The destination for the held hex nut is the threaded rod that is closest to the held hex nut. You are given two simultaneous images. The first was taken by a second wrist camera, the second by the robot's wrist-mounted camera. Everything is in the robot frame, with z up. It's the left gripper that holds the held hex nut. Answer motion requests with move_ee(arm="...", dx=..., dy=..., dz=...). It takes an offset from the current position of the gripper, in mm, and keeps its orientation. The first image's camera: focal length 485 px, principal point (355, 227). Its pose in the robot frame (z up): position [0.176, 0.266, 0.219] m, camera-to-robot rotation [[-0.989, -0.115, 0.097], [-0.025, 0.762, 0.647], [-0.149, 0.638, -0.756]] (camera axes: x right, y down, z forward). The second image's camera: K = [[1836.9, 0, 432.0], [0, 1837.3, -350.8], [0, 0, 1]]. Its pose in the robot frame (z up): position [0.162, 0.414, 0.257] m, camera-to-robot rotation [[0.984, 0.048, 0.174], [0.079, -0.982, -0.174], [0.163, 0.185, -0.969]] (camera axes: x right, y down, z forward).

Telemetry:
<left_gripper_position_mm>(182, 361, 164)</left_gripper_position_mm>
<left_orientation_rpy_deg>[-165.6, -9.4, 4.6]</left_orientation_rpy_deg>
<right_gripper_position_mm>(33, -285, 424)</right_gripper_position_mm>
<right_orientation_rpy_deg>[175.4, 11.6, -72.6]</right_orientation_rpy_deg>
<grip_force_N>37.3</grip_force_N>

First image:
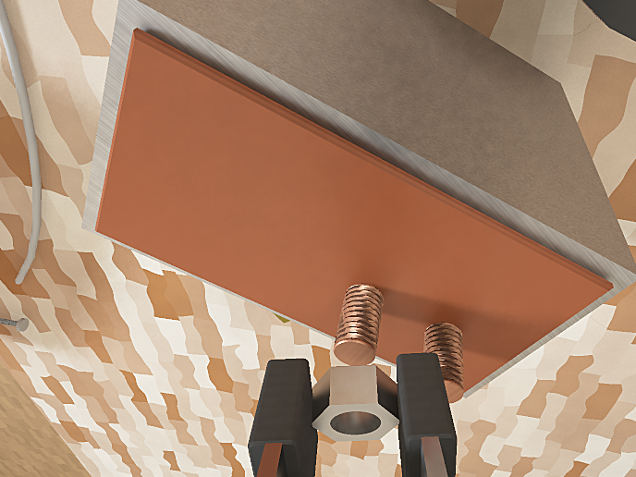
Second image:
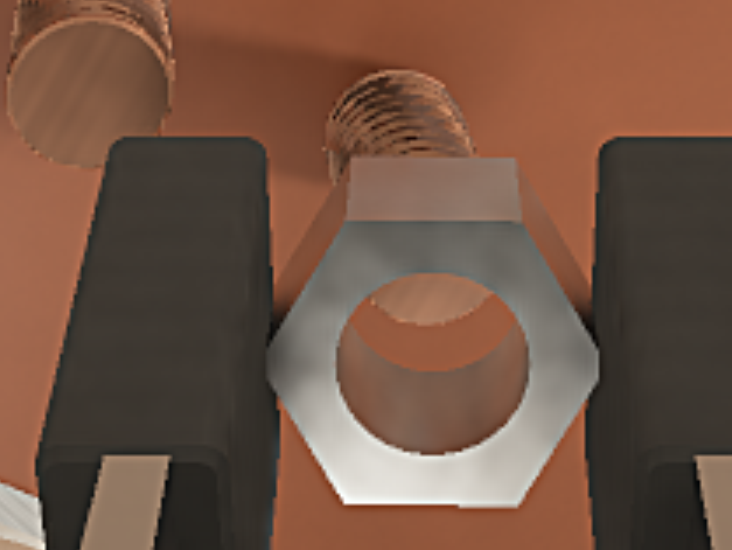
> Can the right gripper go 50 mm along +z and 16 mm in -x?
move_ee(arm="right", dx=-16, dy=0, dz=50)

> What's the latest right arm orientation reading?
[175.4, 11.6, -72.6]
